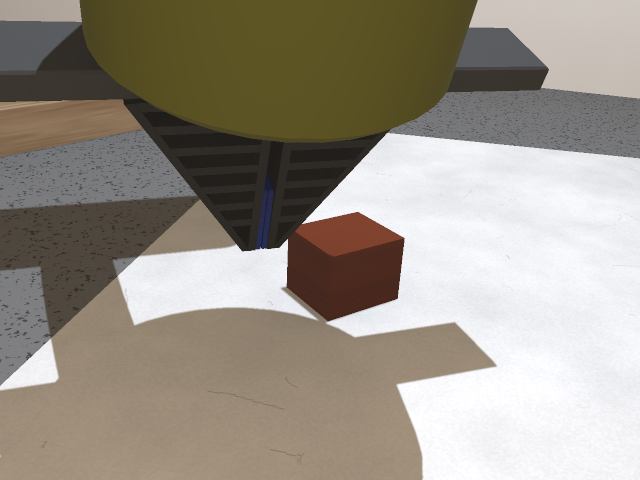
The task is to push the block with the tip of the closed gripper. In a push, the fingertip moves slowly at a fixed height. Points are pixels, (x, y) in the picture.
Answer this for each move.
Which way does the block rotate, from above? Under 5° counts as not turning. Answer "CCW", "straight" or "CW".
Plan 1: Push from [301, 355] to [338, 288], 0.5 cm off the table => straight
